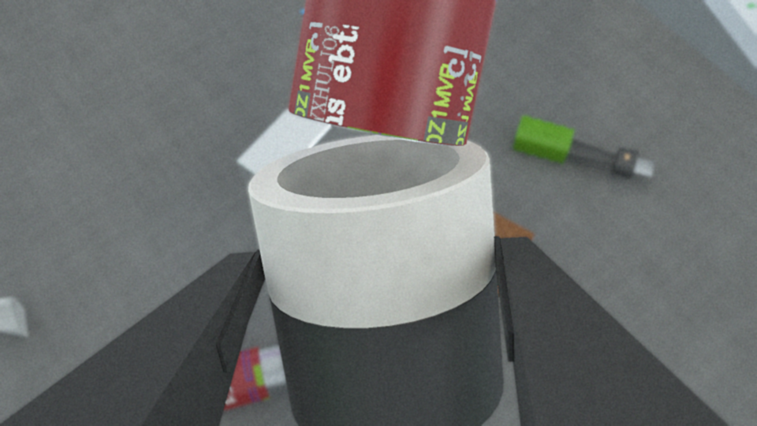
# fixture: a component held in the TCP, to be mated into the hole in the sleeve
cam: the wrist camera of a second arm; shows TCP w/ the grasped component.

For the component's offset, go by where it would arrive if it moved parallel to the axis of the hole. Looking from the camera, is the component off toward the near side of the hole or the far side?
Near side

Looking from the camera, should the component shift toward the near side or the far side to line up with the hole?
Far side

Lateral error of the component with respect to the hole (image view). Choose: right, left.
Right

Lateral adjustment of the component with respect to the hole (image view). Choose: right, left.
Left

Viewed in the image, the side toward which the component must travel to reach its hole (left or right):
Left

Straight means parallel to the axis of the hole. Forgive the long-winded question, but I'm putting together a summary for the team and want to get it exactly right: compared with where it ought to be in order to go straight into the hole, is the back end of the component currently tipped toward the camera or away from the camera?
Away

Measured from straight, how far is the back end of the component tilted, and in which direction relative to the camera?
10°, away from the camera

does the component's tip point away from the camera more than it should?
no

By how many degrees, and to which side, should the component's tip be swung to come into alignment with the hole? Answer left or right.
18 degrees, right
